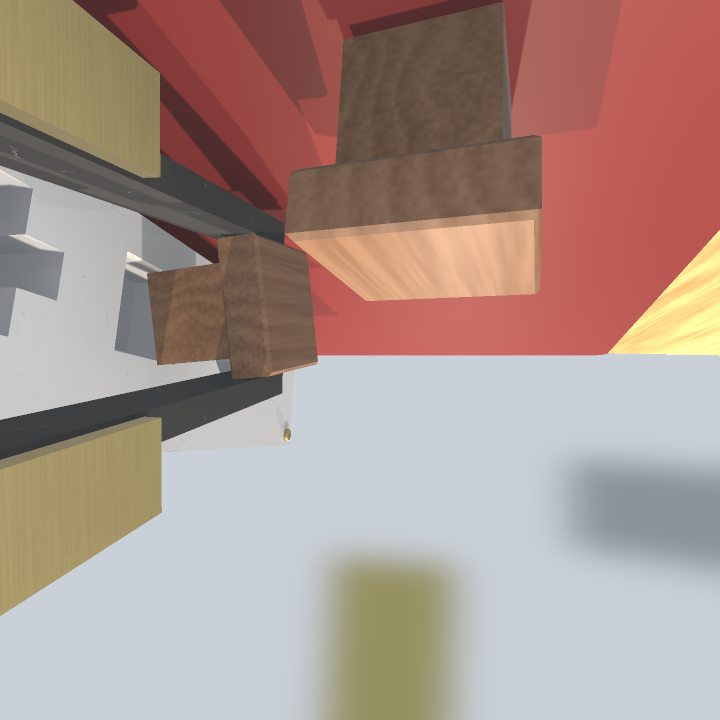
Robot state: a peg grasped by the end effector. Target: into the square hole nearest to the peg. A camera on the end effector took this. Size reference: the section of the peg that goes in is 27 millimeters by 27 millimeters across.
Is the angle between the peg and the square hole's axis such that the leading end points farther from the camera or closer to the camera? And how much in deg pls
Farther, 2 degrees
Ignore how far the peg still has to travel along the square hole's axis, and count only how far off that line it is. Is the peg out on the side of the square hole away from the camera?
Yes
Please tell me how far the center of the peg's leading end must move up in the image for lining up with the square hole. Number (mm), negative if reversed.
+2
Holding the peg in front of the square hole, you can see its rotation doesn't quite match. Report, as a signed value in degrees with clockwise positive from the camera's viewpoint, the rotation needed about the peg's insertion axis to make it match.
+13 degrees
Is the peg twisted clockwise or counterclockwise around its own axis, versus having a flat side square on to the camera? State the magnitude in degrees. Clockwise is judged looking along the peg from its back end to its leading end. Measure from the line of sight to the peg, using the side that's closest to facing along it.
Clockwise, 4 degrees
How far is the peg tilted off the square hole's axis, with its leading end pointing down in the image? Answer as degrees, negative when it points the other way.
+6
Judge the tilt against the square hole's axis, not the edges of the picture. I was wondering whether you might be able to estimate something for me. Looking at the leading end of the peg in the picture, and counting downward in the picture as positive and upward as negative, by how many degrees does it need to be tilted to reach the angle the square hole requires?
-6°
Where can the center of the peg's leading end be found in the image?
[180, 319]
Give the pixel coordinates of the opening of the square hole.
[152, 312]
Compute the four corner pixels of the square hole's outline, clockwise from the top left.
[128, 253], [182, 282], [173, 363], [115, 349]
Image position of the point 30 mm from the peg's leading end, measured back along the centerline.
[265, 309]
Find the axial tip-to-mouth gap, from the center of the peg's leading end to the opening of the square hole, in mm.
4 mm
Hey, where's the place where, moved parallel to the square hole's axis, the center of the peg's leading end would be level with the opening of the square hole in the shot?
[169, 319]
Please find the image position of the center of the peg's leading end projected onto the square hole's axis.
[163, 312]
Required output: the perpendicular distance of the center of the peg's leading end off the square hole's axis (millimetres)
9 mm
